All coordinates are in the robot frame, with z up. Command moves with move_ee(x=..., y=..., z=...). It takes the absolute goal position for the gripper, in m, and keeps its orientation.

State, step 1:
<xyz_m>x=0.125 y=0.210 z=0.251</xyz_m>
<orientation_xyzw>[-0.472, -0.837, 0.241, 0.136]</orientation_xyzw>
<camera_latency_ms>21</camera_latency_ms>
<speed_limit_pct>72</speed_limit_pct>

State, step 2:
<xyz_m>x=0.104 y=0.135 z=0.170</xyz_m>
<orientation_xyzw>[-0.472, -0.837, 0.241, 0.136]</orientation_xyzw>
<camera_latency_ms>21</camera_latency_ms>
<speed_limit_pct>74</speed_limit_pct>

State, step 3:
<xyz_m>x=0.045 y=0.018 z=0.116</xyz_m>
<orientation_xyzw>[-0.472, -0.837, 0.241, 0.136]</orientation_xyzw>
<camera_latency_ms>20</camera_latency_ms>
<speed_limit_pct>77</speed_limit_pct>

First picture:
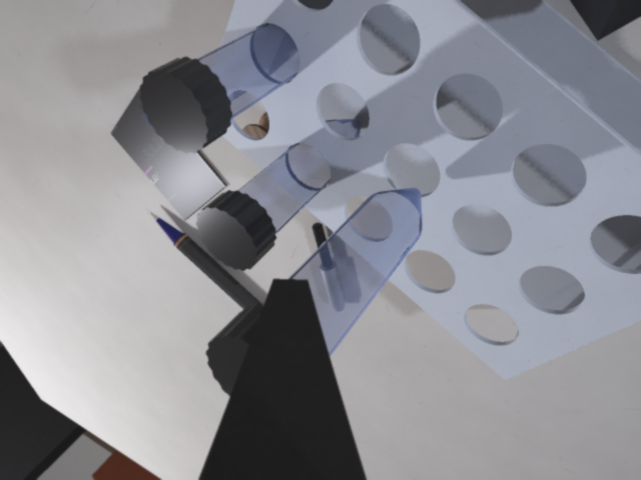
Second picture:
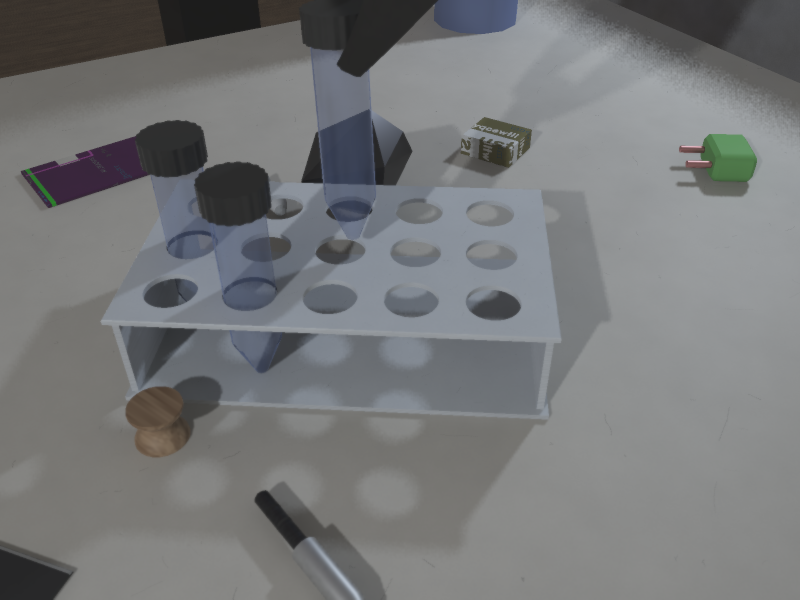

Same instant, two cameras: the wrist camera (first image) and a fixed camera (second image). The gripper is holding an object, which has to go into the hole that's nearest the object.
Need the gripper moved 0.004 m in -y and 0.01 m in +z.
move_ee(x=0.045, y=0.014, z=0.126)
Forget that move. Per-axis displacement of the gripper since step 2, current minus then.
x=-0.059 y=-0.117 z=-0.054
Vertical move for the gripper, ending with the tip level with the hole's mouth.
move_ee(x=0.045, y=0.018, z=0.108)
